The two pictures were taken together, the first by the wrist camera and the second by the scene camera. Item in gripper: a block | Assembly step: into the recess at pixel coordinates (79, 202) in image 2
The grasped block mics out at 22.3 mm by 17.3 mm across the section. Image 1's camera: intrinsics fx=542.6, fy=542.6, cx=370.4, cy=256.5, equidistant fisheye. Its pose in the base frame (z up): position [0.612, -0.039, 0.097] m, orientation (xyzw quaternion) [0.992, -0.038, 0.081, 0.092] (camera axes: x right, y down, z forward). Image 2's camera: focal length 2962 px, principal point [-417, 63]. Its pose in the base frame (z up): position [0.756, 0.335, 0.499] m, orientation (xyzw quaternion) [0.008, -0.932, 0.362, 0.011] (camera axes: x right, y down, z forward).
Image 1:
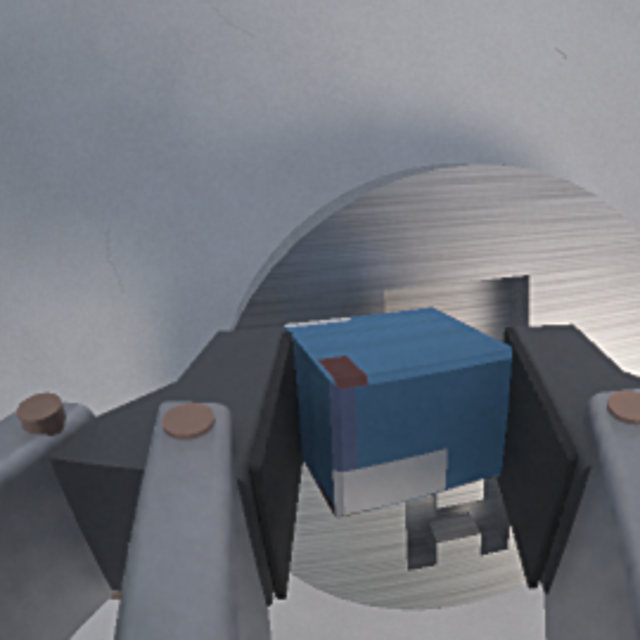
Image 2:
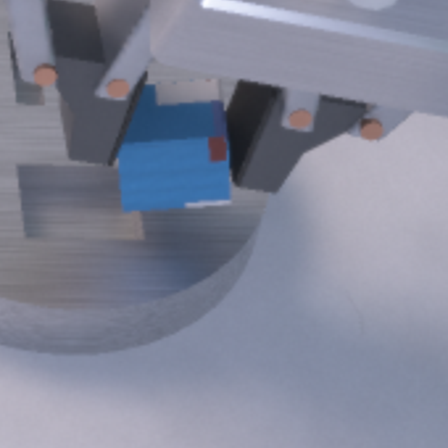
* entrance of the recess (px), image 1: [461, 341]
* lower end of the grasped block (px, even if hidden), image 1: [360, 371]
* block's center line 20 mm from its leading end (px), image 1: [423, 431]
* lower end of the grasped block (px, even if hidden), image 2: [173, 179]
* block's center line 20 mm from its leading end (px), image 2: [169, 116]
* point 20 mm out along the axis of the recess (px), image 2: [94, 140]
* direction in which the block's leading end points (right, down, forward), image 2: [0.18, 0.67, 0.72]
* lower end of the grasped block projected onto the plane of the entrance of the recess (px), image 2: [166, 207]
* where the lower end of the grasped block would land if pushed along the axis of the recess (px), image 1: [352, 349]
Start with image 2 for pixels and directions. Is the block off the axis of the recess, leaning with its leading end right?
yes
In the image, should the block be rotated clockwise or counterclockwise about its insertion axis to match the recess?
counterclockwise
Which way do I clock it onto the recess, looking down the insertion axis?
Counterclockwise
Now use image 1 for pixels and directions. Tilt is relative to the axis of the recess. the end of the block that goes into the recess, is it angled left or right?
left
